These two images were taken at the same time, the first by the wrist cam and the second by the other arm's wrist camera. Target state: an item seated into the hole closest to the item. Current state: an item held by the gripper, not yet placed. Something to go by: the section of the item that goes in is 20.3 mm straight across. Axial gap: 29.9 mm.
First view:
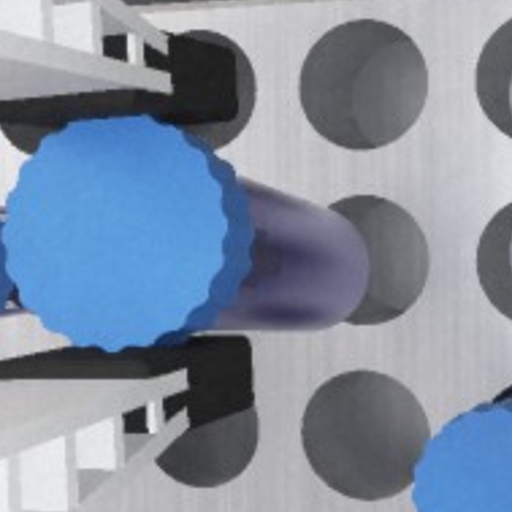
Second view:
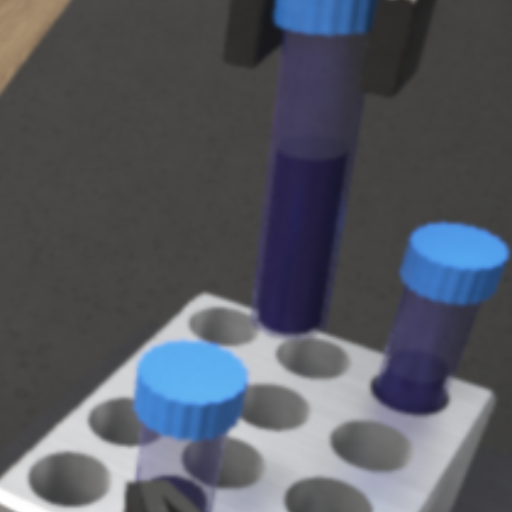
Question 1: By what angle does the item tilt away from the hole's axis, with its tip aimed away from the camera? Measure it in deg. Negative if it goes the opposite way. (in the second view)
-4

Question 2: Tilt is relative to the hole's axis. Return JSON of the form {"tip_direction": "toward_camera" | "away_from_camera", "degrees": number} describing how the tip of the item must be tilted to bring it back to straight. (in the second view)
{"tip_direction": "away_from_camera", "degrees": 4}

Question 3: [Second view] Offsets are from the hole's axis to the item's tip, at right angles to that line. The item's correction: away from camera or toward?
Away from the camera.

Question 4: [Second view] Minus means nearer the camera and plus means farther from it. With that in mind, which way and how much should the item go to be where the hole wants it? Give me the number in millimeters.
+1.8 mm

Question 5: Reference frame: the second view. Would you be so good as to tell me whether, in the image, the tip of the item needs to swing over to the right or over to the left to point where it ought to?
It needs to swing 4° over to the left.

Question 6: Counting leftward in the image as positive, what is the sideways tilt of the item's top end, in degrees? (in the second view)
4°
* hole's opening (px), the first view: (363, 260)
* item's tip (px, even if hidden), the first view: (307, 268)
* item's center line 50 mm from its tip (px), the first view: (216, 250)
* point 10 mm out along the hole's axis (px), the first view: (349, 262)
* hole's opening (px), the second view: (270, 406)
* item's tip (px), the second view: (288, 324)
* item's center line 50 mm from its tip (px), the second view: (313, 142)
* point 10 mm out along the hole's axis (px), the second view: (276, 379)
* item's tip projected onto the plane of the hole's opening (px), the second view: (268, 409)
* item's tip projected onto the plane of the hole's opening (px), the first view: (353, 261)
